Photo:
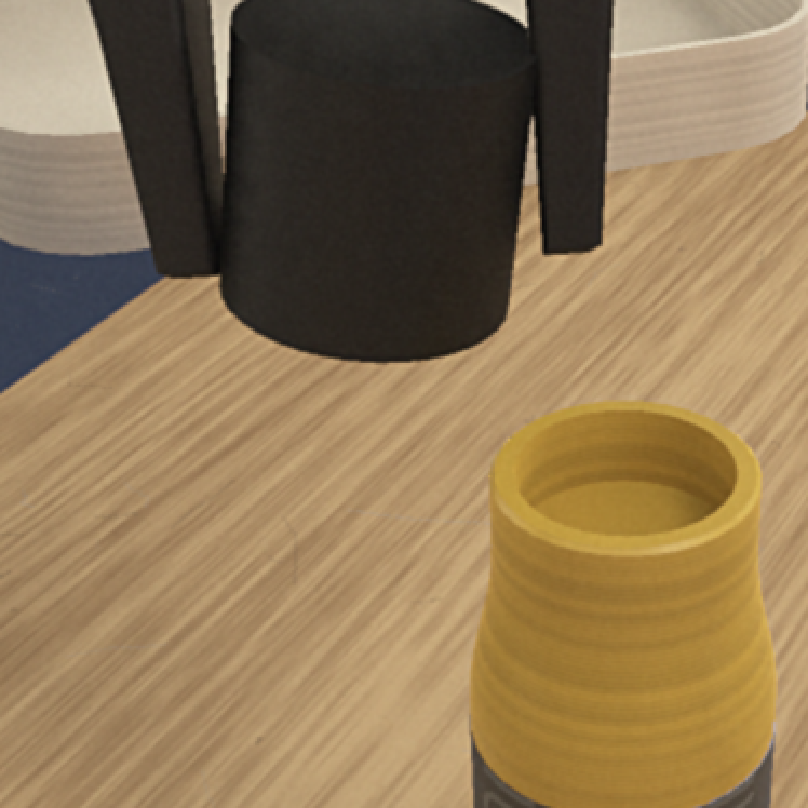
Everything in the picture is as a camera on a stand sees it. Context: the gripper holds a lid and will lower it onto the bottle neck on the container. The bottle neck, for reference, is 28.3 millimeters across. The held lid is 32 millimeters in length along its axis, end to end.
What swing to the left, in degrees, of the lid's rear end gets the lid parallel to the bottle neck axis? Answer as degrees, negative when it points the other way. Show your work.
Leading end at x=365, y=295
30 mm back along its center line: x=385, y=46
If it were straight, that would be at x=348, y=49
The difference has a component of 36.0 px to the right
At about 9.39 px/mm, that's 36.0 / 9.39 = 3.8 mm
Its rear end leans asin(3.8 / 30) = 7° that way, so its leading end points to the left
So: 7
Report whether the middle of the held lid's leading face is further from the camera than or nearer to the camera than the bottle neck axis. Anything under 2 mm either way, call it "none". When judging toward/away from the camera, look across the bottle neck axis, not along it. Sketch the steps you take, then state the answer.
Leading end at x=365, y=295, bottle neck at x=625, y=470
Gap along the axis ≈ 3.4 mm
Pushed straight on, it lands at x=367, y=320
Its miss has a component of 157.0 px further from the camera
Scale that way ≈ 4.83 px/mm
Offset = 157.0 / 4.83 = 32.5 mm
So: Further
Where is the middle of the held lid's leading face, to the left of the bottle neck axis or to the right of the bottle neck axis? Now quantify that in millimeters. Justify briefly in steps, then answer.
Leading end at x=365, y=295, bottle neck at x=625, y=470
Gap along the axis ≈ 3.4 mm
Pushed straight on, it lands at x=367, y=320
Its miss has a component of 253.0 px to the left
Scale that way ≈ 9.16 px/mm
Offset = 253.0 / 9.16 = 27.6 mm
So: Left, 27.6 mm
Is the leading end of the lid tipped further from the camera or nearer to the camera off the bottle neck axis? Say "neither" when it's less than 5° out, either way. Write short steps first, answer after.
If it were straight, the lid would be seen about 61° from end-on
It's seen about 63° from end-on
Its rear end leans 63 - 61 = 2° further from the camera, so its leading end points nearer to the camera
So: neither
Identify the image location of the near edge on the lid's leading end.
x=360, y=363
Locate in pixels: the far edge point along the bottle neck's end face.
x=616, y=400
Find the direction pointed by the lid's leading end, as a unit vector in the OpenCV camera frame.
[-0.14, 0.86, 0.49]
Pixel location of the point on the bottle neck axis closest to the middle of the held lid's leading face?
x=625, y=443
